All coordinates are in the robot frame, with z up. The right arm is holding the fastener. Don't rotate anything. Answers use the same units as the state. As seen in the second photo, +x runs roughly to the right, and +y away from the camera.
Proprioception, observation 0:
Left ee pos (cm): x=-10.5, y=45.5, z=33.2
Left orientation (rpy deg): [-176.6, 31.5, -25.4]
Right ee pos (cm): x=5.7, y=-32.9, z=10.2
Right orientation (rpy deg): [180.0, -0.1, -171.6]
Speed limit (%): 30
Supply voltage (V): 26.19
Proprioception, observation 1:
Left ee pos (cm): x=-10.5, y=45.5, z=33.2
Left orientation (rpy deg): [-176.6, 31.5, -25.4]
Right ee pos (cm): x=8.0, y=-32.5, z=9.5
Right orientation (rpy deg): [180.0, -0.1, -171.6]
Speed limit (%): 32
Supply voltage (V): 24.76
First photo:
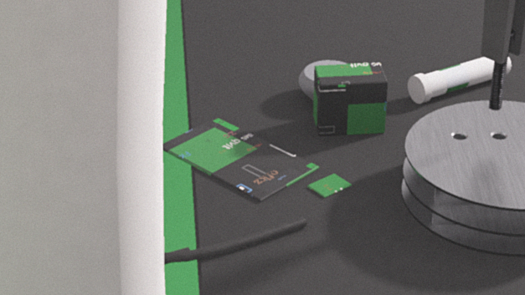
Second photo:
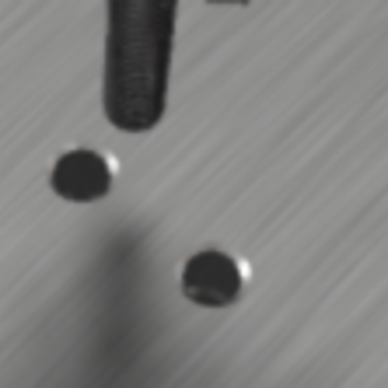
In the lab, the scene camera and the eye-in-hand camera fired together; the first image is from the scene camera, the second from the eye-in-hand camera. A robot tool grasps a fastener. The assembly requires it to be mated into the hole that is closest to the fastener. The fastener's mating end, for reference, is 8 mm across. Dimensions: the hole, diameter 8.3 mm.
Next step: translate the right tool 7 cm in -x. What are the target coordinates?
x=1.0, y=-32.5, z=9.5

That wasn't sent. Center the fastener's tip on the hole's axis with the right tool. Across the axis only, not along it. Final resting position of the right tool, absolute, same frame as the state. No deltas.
x=7.4, y=-32.5, z=9.5
